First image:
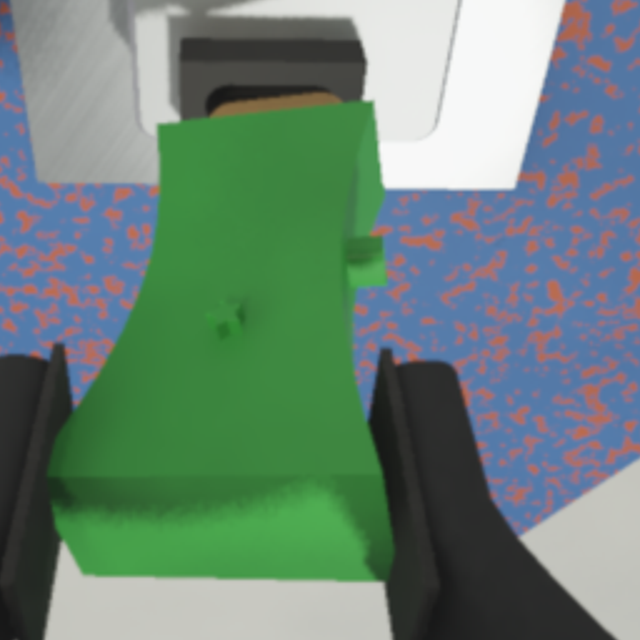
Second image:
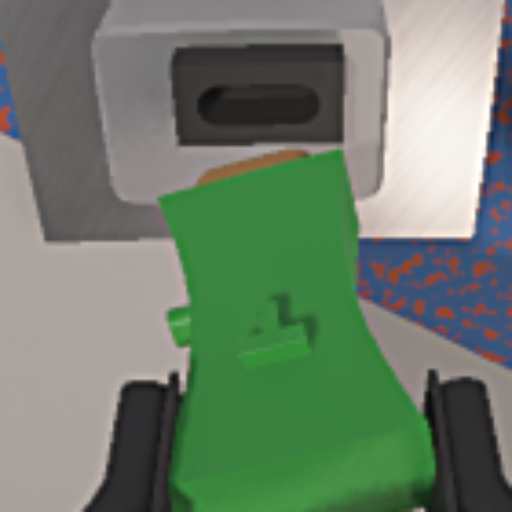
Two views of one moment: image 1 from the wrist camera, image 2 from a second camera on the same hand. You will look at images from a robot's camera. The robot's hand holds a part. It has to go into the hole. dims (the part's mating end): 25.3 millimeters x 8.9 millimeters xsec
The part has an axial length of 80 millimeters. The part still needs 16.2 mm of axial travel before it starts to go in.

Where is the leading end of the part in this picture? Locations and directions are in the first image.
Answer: (278, 118)
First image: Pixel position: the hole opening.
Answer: (271, 107)
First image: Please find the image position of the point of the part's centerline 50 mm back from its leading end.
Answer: (247, 319)
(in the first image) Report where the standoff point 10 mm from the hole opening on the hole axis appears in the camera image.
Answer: (273, 134)
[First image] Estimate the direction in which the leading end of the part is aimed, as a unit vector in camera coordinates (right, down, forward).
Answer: [0.14, -0.60, 0.79]
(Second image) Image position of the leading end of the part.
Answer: (255, 175)
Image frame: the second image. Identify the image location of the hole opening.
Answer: (258, 105)
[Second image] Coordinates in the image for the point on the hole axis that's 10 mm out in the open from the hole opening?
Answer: (256, 128)
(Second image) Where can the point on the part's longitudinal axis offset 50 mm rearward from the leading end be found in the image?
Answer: (282, 343)
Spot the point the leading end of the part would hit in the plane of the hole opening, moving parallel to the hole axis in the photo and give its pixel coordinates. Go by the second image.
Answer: (258, 135)
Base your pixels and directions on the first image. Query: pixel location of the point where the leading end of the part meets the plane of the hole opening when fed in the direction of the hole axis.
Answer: (274, 73)
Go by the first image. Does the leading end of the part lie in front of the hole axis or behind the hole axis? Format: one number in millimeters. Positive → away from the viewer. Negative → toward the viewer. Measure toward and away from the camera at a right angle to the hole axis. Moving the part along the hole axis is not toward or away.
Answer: -7.4
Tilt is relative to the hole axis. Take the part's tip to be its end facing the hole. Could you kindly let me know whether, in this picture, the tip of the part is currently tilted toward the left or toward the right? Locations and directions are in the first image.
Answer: The tip is tilted toward the right.
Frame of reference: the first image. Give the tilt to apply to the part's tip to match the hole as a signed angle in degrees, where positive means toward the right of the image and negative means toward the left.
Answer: -7°
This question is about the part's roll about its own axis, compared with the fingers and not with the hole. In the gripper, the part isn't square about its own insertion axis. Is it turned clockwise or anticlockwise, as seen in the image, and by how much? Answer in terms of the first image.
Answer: anticlockwise, 12°
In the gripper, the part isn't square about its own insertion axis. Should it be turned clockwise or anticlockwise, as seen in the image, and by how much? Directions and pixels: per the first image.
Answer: clockwise, 12°
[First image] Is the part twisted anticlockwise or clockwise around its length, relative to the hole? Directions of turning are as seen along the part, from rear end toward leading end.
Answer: Anticlockwise
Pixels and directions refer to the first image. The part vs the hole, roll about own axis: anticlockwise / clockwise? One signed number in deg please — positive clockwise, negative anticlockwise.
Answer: -12
